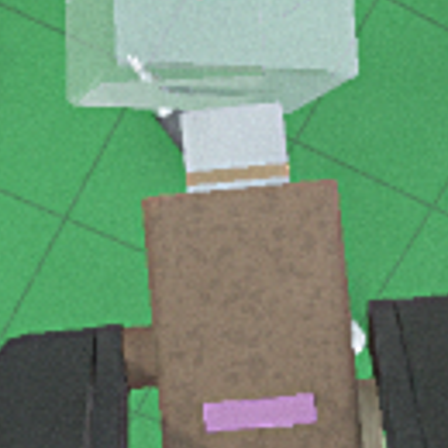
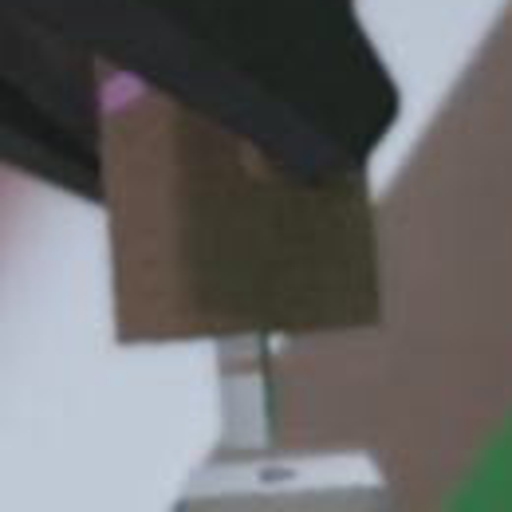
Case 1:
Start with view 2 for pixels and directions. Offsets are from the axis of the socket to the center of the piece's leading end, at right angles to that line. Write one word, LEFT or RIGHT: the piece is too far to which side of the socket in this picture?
LEFT
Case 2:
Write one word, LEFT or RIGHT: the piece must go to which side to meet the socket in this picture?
RIGHT
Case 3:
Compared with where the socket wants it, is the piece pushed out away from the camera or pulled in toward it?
Pushed out
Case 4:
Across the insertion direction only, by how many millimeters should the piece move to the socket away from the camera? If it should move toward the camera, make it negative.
-1.0 mm
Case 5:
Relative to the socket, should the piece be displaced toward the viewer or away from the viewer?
Toward the viewer
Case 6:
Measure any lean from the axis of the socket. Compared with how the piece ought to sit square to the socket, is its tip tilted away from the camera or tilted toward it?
Toward it
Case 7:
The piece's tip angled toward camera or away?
toward
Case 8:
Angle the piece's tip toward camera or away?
away
